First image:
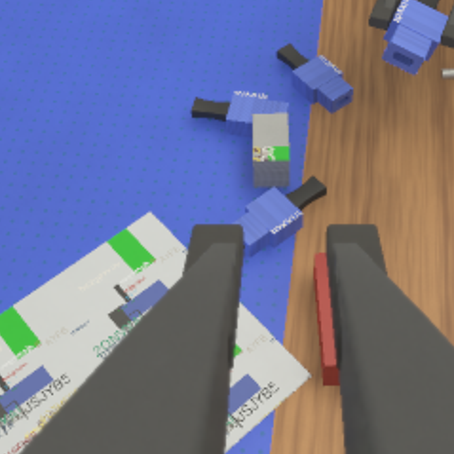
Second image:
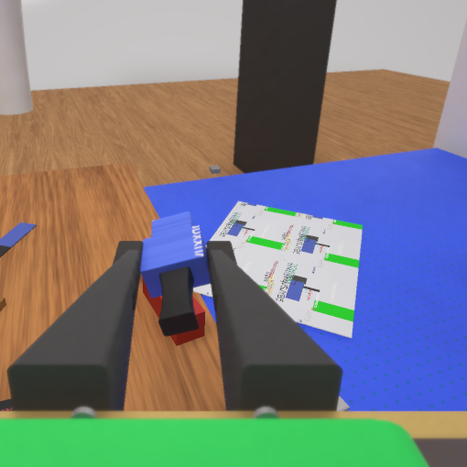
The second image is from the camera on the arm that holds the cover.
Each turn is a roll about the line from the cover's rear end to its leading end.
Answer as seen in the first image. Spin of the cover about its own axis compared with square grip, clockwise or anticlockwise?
clockwise
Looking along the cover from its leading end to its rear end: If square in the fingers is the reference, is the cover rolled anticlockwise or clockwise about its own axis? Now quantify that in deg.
16° clockwise
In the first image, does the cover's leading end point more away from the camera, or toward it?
toward
